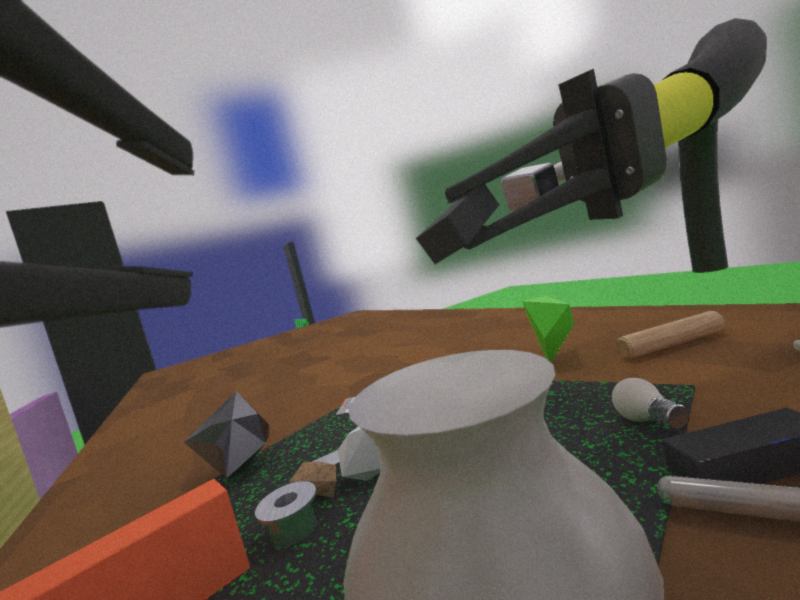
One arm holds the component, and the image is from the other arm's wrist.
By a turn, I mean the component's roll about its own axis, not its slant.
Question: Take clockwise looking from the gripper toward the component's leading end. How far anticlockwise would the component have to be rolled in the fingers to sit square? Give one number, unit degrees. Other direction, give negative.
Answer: +17
